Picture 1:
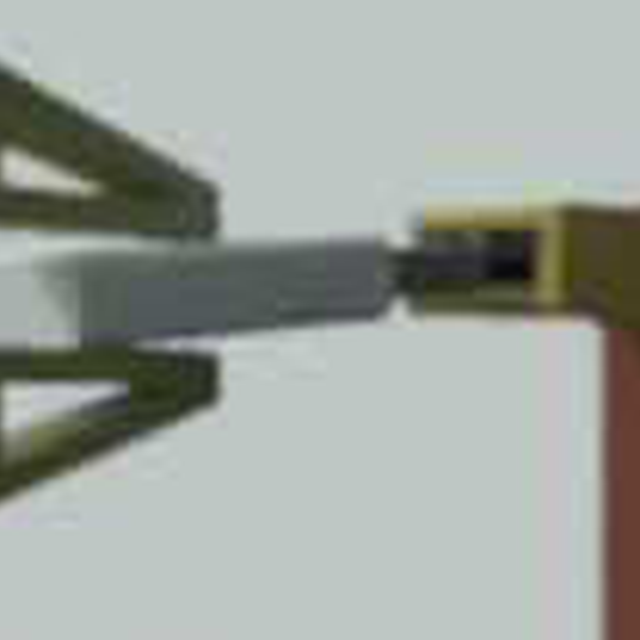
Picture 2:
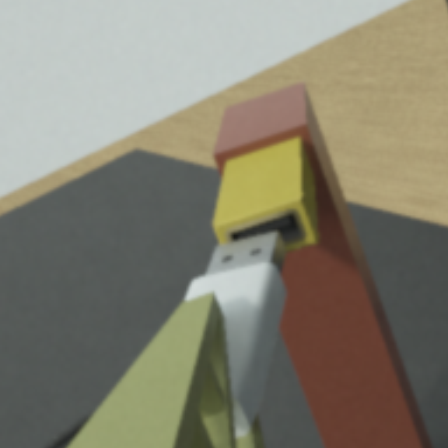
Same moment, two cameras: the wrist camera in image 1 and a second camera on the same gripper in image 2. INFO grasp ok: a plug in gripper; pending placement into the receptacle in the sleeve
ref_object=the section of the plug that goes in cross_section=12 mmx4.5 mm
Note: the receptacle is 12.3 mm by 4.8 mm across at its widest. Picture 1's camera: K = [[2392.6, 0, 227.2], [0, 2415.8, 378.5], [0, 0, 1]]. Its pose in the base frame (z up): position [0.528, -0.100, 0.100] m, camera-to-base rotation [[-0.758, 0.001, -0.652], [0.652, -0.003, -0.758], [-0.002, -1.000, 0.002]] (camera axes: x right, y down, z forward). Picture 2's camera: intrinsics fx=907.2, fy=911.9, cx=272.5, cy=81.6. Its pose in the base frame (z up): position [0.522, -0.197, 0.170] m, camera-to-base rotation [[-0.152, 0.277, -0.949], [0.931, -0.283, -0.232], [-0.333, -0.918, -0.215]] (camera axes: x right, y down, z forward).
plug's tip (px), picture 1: [437, 268]
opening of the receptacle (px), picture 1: [480, 259]
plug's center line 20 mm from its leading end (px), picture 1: [262, 283]
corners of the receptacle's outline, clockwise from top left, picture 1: [423, 234], [539, 228], [539, 285], [423, 289]
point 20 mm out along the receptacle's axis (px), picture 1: [337, 250]
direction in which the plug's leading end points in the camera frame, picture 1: [0.77, -0.09, 0.63]
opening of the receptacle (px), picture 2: [265, 234]
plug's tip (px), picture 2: [251, 248]
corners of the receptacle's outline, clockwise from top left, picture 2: [229, 233], [293, 212], [302, 236], [238, 256]
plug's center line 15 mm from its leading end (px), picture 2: [236, 298]
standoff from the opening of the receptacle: 2.5 mm
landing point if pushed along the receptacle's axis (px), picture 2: [252, 243]
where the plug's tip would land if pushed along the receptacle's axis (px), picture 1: [453, 269]

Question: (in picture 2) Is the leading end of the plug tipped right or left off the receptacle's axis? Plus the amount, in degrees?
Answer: 7° right

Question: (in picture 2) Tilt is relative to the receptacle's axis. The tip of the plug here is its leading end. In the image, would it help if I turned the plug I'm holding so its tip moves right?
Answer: No

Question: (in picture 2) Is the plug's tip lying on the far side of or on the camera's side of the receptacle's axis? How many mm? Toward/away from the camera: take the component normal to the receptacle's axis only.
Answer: 1.8 mm to the far side

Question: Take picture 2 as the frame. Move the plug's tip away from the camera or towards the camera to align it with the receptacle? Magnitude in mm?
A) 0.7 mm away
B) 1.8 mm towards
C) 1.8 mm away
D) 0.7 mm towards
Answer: B

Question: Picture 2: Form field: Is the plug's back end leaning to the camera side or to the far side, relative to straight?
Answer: The back end leans 9° to the far side.

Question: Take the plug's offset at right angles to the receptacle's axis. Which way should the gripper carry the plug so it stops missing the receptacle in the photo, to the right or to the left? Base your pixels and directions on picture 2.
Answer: It should carry it to the right.

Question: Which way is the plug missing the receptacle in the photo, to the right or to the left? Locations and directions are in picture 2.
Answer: It's missing it to the left.

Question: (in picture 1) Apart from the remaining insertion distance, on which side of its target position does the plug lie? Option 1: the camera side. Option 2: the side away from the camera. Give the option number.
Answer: 2

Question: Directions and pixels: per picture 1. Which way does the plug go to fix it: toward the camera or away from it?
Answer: Toward the camera, 2.8 mm.
